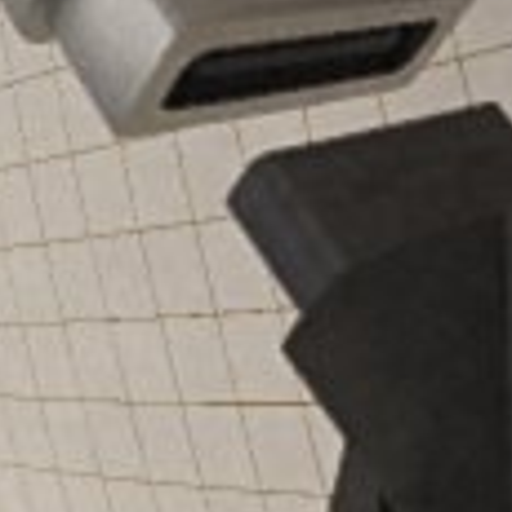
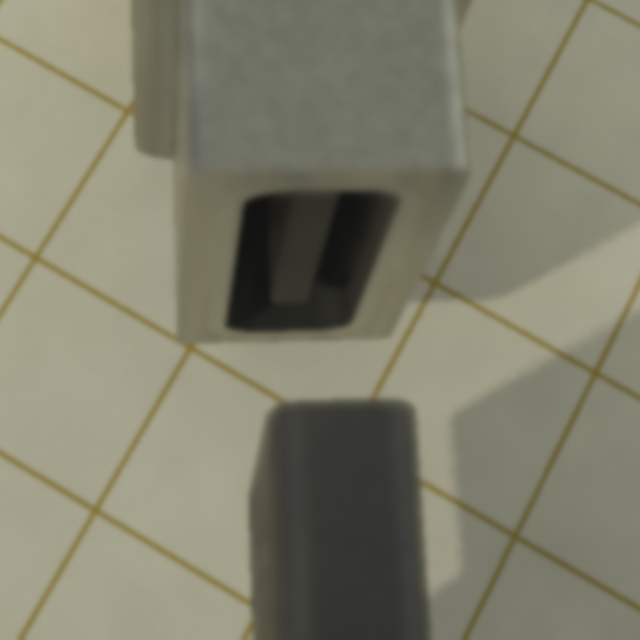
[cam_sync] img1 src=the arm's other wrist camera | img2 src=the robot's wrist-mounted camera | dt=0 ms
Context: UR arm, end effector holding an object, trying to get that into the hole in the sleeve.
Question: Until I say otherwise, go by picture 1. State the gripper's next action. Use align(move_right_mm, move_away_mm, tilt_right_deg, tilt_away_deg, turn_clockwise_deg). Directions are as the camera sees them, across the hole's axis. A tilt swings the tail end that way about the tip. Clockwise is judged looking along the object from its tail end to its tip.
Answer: align(0.3, 0.9, 0, 0, 1)
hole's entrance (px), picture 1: [309, 62]
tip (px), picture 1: [369, 148]
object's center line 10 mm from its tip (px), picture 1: [458, 265]
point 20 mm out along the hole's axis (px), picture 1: [481, 287]
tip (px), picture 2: [322, 453]
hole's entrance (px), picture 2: [303, 268]
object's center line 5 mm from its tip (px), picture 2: [328, 577]
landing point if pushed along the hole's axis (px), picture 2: [313, 263]
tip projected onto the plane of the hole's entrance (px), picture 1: [303, 60]
